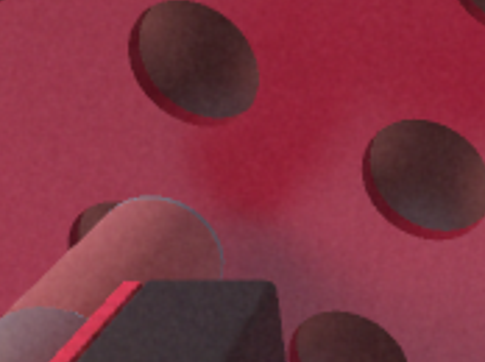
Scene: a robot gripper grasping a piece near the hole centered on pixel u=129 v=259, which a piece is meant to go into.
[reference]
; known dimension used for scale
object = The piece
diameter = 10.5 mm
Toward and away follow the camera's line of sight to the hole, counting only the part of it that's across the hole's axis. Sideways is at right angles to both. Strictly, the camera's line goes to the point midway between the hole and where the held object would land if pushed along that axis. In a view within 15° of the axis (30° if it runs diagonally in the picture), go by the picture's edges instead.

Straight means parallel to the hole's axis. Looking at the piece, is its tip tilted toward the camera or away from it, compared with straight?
away
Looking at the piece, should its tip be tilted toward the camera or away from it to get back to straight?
toward
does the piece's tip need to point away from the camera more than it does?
no
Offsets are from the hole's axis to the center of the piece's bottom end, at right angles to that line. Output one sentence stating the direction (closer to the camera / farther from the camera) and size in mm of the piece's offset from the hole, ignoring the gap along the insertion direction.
The piece is 9.0 mm closer to the camera.
